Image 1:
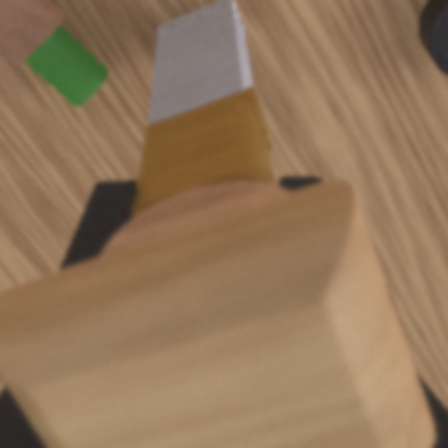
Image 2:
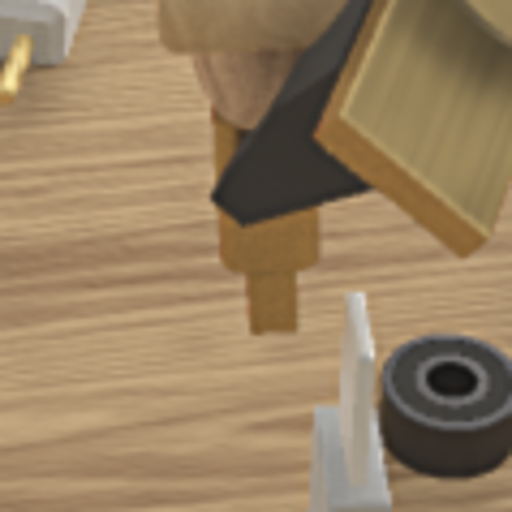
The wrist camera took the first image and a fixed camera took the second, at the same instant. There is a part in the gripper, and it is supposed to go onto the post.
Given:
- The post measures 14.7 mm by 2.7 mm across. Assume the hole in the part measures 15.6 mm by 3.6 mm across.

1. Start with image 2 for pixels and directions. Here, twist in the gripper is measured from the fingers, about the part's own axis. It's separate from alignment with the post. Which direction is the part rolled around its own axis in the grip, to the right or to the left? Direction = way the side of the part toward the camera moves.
right
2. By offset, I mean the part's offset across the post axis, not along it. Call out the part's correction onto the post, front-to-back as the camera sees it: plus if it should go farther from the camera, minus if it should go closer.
-4 mm
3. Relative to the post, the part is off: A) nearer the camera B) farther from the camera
B
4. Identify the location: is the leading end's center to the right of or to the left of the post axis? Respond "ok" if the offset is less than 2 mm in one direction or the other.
left
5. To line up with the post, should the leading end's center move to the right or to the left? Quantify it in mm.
right, 13 mm
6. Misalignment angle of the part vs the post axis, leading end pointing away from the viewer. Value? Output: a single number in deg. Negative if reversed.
-1
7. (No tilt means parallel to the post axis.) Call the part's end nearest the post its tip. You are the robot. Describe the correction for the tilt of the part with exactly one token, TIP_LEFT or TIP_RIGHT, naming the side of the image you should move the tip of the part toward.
TIP_LEFT
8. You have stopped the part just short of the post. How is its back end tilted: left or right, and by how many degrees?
Left, 4°
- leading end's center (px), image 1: (206, 123)
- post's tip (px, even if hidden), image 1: (204, 187)
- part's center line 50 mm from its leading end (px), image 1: (210, 295)
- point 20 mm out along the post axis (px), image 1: (206, 252)
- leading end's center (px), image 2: (270, 291)
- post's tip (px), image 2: (360, 323)
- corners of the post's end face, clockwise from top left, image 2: (350, 292), (359, 292), (370, 355), (360, 355)
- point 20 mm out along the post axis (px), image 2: (367, 217)
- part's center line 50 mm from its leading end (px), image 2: (259, 13)
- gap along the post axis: 2 mm
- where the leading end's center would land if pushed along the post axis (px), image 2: (269, 300)
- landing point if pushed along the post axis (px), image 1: (206, 118)
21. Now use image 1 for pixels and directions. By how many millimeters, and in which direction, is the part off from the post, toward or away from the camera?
14 mm toward the camera
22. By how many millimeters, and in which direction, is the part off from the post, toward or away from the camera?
14 mm toward the camera
